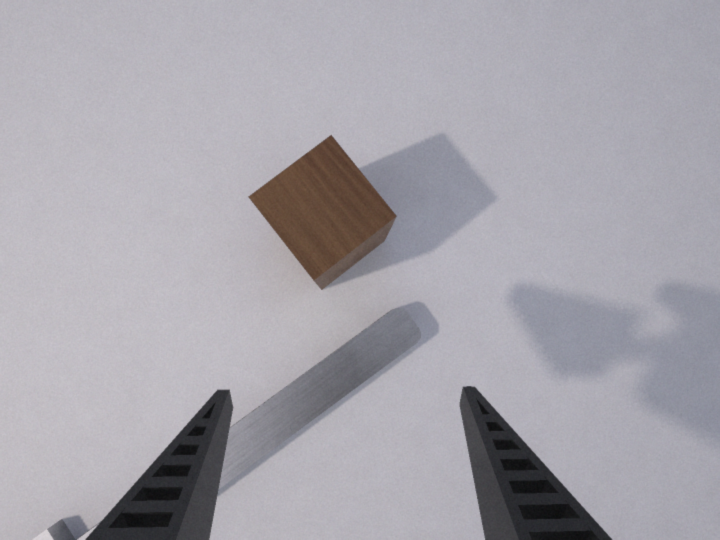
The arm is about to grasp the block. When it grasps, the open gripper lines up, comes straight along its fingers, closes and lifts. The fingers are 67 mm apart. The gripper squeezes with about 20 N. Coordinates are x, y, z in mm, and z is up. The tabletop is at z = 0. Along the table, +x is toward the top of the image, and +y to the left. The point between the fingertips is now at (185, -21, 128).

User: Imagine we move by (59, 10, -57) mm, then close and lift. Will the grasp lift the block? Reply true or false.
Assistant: false

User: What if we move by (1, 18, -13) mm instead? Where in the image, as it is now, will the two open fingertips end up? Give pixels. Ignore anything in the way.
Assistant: (183, 388) and (394, 385)

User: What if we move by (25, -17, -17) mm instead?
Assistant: (298, 313) and (497, 311)

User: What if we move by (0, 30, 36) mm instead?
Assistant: (51, 426) and (365, 422)

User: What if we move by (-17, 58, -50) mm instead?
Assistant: (111, 421) and (284, 418)

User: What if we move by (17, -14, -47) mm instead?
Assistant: (297, 333) and (466, 331)

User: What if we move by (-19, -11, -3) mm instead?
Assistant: (270, 462) and (496, 458)

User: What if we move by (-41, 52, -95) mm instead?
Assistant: (167, 454) and (308, 451)

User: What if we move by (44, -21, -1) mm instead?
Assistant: (306, 249) and (526, 248)
